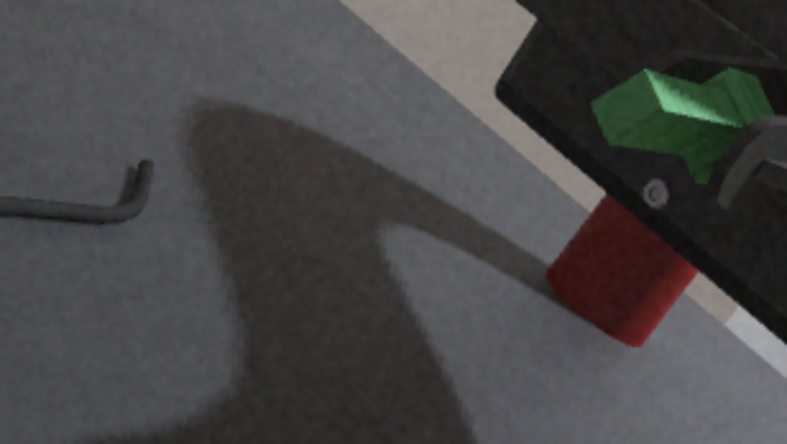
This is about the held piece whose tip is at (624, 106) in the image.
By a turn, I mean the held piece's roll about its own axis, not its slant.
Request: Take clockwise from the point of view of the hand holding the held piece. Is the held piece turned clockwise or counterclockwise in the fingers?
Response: counterclockwise
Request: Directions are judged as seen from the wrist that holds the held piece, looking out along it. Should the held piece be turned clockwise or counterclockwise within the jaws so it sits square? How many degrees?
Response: clockwise, 26°
